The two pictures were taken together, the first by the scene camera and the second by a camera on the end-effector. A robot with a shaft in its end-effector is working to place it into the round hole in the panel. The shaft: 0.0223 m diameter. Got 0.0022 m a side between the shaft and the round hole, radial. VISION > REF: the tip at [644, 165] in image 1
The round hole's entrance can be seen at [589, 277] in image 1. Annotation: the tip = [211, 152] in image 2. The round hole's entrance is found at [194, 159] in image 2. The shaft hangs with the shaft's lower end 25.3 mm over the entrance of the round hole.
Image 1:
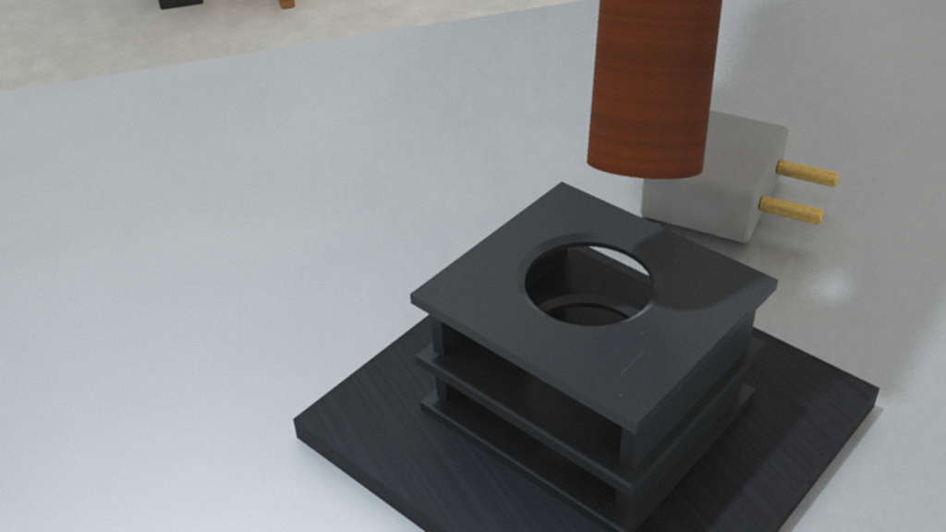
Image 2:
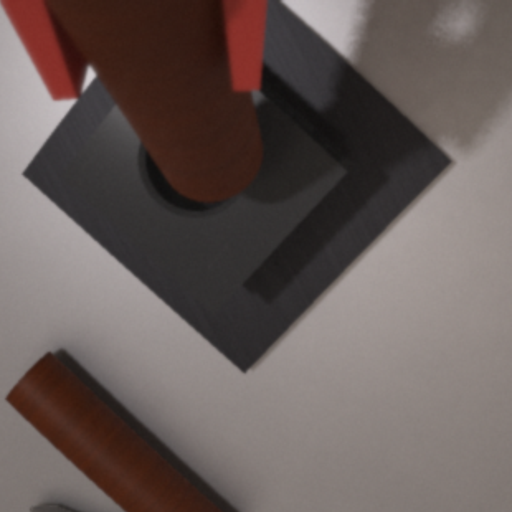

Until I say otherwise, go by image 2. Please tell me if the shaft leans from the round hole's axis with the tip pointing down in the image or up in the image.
Down

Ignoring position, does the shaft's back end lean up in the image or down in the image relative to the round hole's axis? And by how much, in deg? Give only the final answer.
Up, 21°
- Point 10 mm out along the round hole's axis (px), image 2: [184, 162]
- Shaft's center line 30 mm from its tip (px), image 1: [659, 6]

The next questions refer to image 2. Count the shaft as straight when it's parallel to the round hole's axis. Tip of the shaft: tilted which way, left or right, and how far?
5° to the left

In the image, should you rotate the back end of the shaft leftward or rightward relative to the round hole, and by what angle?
Leftward, 5°

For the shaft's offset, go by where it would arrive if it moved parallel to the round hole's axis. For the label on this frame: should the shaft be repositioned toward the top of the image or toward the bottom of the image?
Bottom

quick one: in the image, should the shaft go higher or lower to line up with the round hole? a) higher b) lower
b
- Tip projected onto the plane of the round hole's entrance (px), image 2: [233, 147]
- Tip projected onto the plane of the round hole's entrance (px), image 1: [635, 265]

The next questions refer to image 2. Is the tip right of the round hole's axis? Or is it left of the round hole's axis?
Right

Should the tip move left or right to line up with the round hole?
Left
